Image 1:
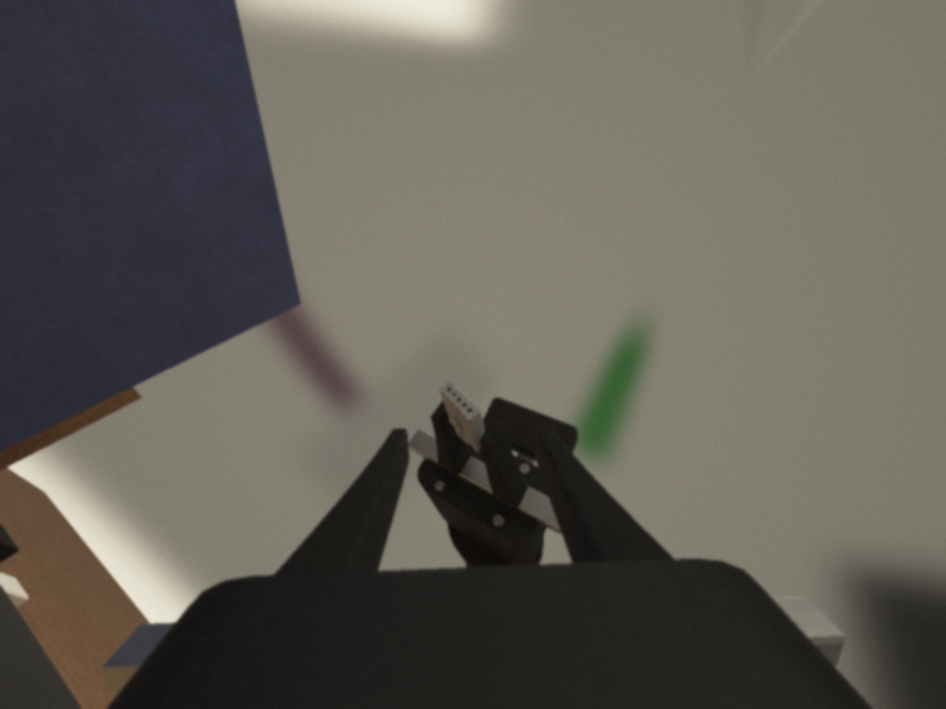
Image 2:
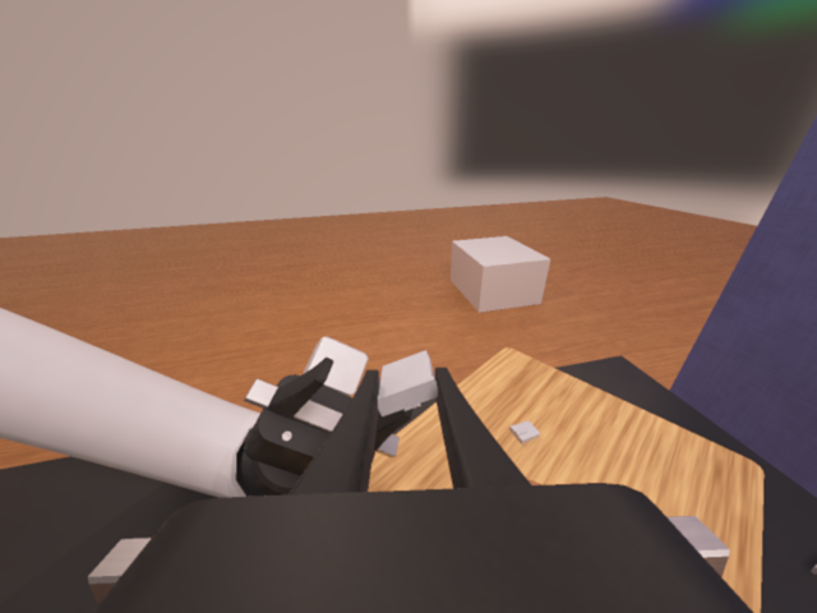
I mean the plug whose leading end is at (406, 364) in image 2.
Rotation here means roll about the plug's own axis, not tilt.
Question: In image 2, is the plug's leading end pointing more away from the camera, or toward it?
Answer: Away
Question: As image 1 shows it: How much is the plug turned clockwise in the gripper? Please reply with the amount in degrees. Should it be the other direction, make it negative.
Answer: 20
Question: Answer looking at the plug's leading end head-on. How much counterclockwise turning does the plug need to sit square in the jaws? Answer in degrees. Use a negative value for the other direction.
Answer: 20
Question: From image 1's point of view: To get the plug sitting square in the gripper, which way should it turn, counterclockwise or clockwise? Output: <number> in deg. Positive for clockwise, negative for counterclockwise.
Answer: -20
